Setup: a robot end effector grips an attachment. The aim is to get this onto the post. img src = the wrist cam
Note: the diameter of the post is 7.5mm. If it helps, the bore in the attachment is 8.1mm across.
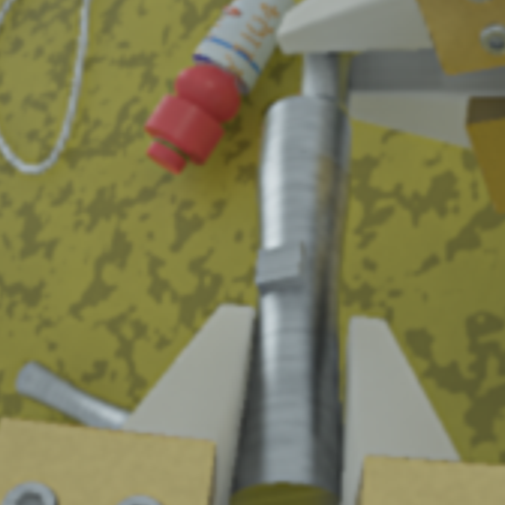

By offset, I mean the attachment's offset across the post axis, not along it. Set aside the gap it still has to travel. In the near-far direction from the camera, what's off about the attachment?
It's too near the camera.
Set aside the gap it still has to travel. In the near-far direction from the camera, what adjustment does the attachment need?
Move it farther from the camera.
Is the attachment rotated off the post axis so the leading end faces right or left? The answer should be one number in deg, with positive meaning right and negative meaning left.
-2.0
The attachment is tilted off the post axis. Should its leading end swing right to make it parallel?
Yes
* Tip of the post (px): (323, 116)
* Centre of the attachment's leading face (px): (306, 130)
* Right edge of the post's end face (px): (349, 118)
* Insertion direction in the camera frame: [0.07, -0.72, 0.69]
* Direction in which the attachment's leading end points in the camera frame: [0.04, -0.72, 0.69]
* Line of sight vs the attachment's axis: 36.9°
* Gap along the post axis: 6 mm
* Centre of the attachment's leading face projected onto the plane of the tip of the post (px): (309, 103)
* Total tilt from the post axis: 2.0°
